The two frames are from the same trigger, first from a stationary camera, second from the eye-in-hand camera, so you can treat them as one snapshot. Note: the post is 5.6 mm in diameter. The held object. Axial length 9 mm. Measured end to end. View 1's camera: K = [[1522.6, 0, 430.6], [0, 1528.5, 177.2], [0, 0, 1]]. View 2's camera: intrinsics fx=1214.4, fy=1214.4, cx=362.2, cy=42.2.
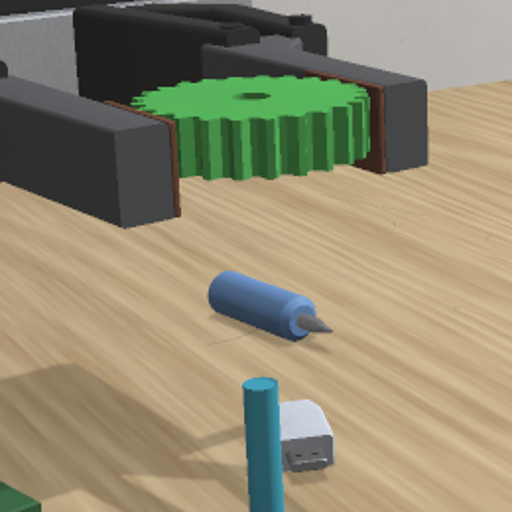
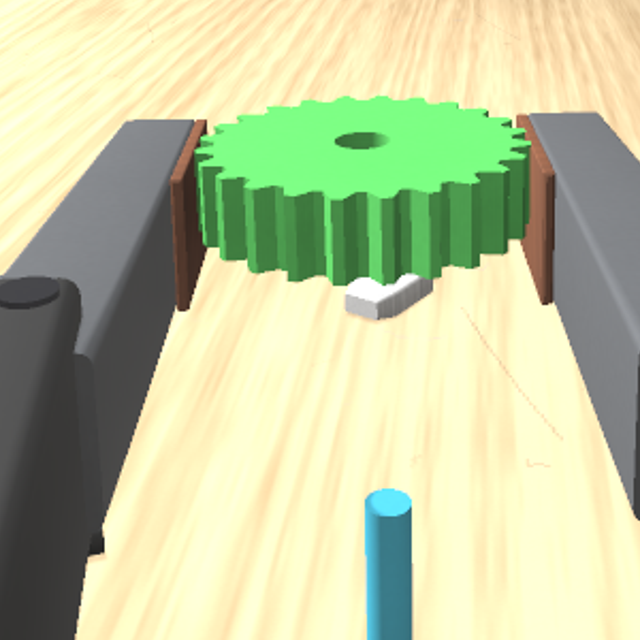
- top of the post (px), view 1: (260, 383)
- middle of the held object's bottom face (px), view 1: (253, 152)
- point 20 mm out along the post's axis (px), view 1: (253, 262)
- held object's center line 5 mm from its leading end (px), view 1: (251, 120)
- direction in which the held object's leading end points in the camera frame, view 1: [0.01, 0.97, 0.24]
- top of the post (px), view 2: (388, 502)
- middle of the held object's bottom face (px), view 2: (364, 217)
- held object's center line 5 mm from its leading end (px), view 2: (363, 173)
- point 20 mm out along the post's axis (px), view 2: (386, 346)
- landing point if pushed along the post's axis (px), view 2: (369, 513)
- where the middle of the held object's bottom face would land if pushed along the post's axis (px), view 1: (264, 376)
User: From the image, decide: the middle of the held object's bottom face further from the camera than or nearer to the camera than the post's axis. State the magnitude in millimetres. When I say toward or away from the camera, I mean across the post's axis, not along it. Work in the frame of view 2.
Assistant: nearer, 2.2 mm
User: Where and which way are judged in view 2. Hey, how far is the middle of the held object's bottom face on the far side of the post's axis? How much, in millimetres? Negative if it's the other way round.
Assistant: -2.2
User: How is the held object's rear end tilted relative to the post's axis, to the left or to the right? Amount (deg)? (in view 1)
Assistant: 0°
